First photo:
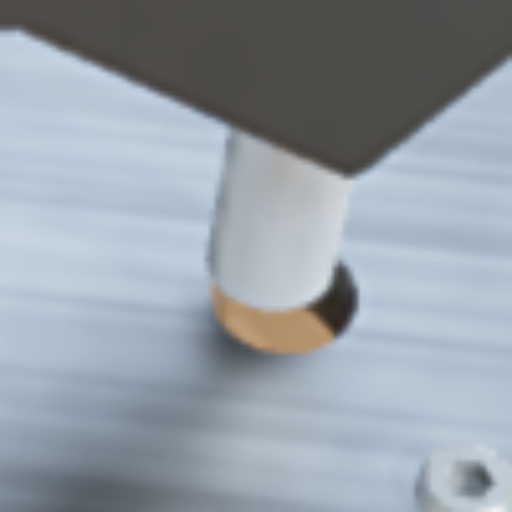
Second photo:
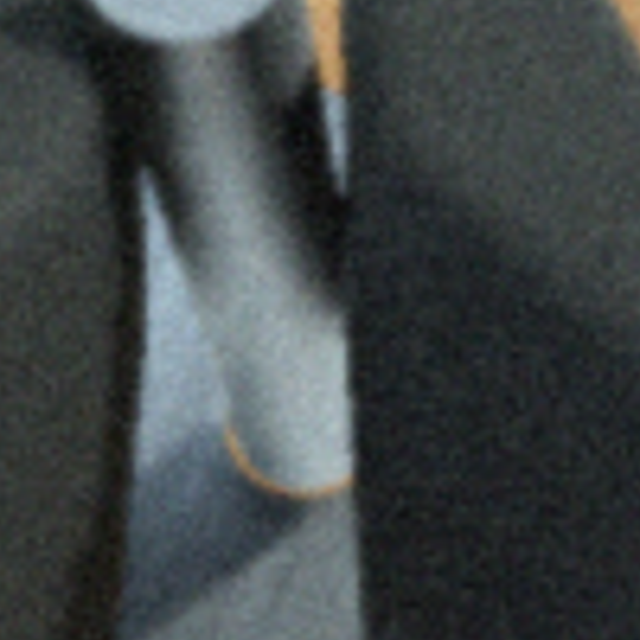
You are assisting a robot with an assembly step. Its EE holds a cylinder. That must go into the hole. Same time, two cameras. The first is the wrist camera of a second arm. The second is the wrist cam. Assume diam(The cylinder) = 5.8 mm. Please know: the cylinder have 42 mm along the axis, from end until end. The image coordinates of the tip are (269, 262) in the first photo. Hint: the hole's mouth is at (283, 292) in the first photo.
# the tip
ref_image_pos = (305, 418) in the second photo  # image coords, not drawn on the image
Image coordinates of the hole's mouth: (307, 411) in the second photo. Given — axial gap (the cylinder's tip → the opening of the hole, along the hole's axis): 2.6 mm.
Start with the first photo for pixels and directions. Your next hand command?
Tilt the cylinder's tail end 2.4° right and 3.7° toward the camera, pivoting on its tip. Shift the cylinder 1 mm right and 1 mm away from the camera. Then slide it straight in.
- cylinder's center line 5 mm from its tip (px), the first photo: (284, 186)
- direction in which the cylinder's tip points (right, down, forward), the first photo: [0.02, 0.59, 0.81]
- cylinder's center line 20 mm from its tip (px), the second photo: (260, 238)
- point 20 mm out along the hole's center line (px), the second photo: (308, 233)
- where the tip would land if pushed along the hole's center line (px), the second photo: (305, 437)
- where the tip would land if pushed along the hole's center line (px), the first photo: (260, 296)
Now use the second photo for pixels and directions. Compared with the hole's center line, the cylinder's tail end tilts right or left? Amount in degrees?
left, 4.4°
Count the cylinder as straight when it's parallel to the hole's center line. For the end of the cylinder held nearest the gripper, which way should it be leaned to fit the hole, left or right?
right
